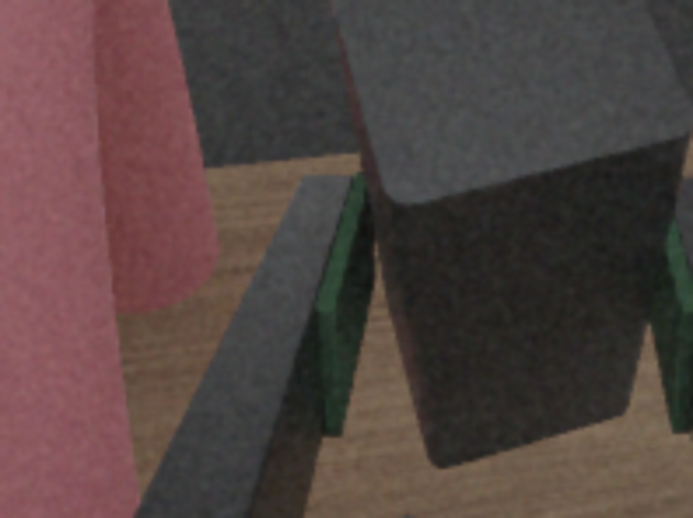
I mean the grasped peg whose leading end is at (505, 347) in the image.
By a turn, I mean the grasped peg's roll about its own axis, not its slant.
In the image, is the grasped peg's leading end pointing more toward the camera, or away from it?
away
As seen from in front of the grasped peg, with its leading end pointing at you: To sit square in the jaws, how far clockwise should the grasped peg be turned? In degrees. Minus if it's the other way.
-17
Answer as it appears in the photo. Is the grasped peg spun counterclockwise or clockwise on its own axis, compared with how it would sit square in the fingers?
counterclockwise
